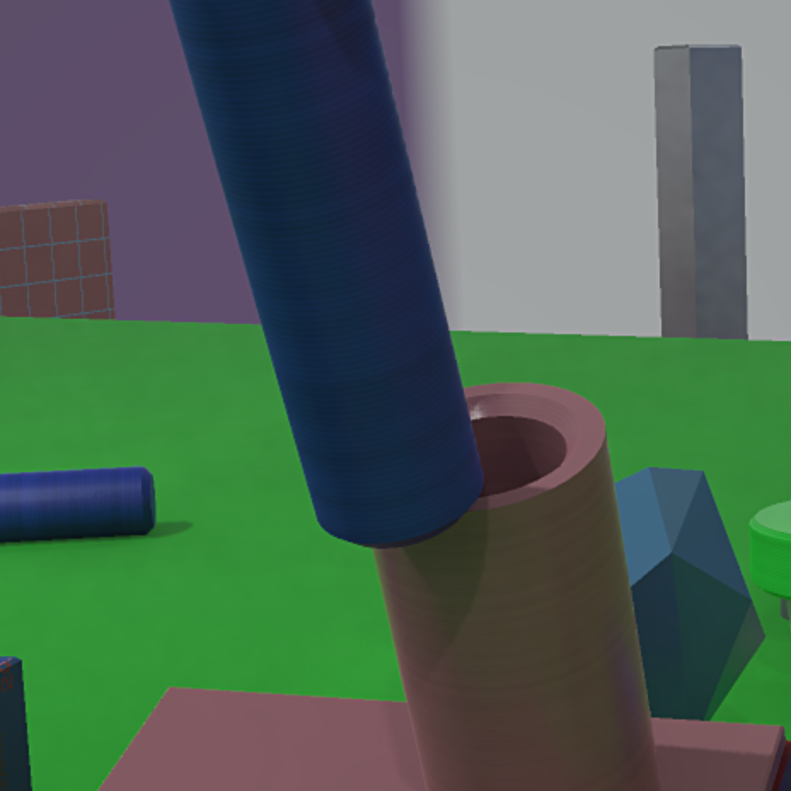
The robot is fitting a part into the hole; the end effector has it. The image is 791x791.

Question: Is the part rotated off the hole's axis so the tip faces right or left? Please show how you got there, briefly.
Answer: Tip at (403, 510)
50 mm back along its center line: (287, 63)
If it were straight, that would be at (306, 57)
The difference has a component of 20.1 px left
At about 10.74 px/mm, that's 20.1 / 10.74 = 1.9 mm
Its tail end leans asin(1.9 / 50) = 2° that way, so its tip points right
Final answer: right

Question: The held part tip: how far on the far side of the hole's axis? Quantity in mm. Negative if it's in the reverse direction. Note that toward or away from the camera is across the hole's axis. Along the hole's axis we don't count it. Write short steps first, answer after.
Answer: Tip at (403, 510), hole at (478, 444)
Gap along the axis ≈ 1.4 mm
Pushed straight in, it lands at (406, 522)
Its miss has a component of 61.7 px toward the camera
Scale that way ≈ 4.62 px/mm
Offset = 61.7 / 4.62 = 13.4 mm
Final answer: -13.4
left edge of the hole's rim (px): (394, 461)
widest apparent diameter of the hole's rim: 173 px
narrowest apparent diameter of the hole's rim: 84 px
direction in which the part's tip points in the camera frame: [0.21, 0.84, 0.49]
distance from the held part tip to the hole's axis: 16.3 mm
